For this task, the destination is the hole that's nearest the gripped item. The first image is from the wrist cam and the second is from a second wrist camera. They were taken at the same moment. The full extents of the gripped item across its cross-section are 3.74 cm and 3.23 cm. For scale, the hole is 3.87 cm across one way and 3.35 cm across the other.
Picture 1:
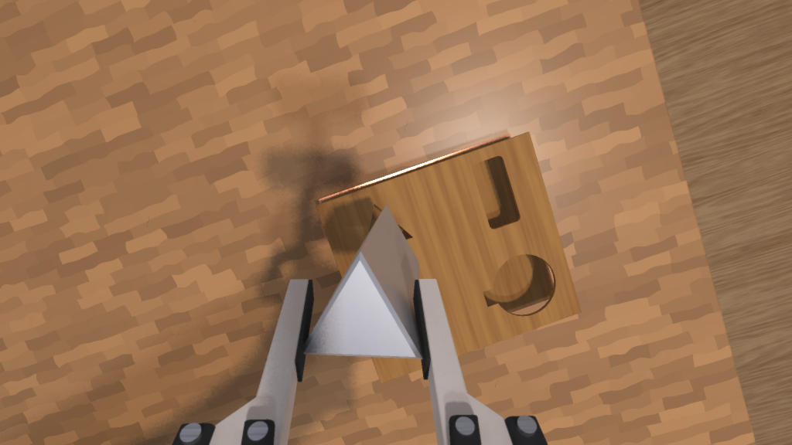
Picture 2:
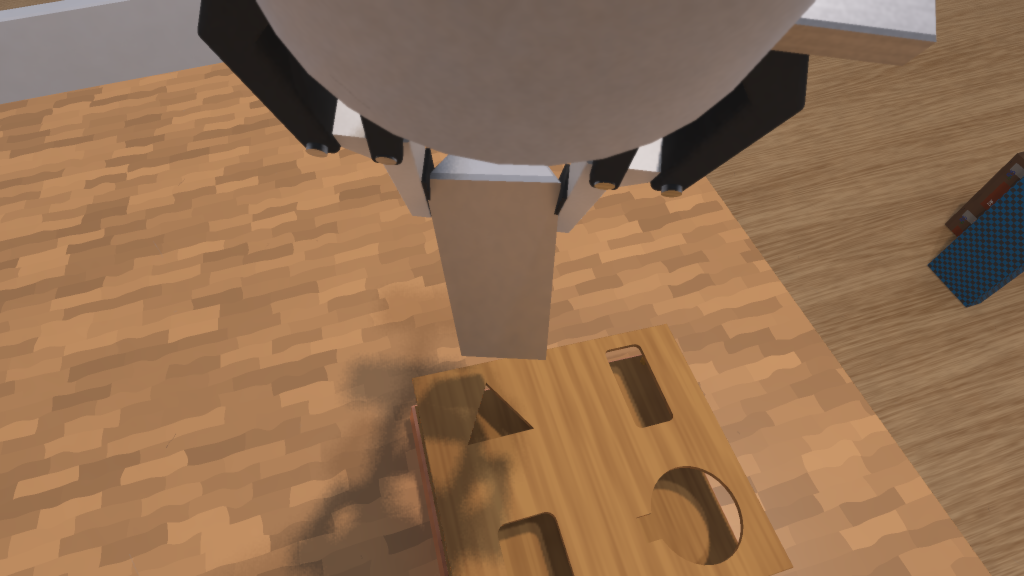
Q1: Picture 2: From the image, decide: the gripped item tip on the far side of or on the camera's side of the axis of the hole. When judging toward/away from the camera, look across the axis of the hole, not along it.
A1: Far side
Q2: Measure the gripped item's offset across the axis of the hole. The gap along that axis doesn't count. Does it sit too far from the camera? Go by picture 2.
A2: Yes.
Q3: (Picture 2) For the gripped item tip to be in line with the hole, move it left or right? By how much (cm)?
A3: 0.36 cm right
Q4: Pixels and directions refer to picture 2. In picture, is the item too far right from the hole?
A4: No
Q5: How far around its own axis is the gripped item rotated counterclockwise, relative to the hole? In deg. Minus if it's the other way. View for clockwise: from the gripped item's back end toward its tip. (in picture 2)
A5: -20
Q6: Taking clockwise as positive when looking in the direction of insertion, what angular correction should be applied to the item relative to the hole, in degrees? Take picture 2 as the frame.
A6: -20°
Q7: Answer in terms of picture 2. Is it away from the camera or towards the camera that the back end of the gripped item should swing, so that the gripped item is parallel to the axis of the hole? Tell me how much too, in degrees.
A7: 3° away
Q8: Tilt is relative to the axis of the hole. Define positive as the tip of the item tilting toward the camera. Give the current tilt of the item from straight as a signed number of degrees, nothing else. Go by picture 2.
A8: -3
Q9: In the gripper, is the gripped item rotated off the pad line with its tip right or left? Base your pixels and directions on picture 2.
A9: Right
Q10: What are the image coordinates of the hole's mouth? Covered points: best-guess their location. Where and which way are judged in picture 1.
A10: [384, 231]
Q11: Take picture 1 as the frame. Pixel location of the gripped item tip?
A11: [385, 242]
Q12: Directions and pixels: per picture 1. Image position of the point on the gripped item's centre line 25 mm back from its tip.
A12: [382, 252]
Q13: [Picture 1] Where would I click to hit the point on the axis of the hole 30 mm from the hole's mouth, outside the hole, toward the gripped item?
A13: [386, 238]
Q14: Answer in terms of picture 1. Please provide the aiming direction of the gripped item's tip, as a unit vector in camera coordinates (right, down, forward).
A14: [0.06, -0.16, 0.99]
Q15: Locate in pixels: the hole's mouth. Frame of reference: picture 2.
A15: [496, 418]
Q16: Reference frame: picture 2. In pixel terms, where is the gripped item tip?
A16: [505, 337]
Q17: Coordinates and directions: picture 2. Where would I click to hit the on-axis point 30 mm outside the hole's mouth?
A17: [500, 396]
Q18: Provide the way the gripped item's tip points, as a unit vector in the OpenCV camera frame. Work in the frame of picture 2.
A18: [0.03, 0.55, 0.83]
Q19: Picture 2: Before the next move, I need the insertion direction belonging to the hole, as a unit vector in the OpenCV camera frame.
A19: [-0.09, 0.58, 0.81]
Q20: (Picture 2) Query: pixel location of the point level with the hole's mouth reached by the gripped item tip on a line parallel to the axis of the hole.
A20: [492, 406]
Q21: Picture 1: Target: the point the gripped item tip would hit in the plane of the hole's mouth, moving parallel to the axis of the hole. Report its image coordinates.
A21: [380, 223]
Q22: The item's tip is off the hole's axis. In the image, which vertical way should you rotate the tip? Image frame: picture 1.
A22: Down
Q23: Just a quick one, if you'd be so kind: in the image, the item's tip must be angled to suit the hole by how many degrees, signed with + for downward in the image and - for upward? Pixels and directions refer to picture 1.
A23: +2°
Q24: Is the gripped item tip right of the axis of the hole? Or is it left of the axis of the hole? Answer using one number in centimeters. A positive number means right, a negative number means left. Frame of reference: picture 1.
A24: -0.28
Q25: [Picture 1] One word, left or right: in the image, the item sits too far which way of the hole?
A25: left
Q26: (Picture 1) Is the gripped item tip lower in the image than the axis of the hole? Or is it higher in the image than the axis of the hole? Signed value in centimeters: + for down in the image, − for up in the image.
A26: -0.64
